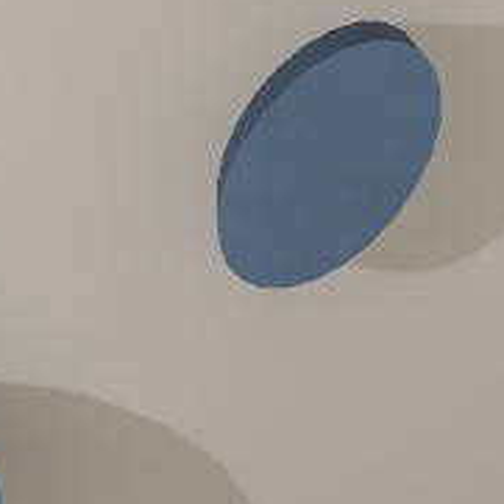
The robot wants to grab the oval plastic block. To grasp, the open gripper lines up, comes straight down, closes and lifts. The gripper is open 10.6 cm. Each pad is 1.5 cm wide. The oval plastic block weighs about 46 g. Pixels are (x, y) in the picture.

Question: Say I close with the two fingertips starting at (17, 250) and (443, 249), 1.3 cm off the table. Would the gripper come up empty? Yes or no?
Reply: Yes
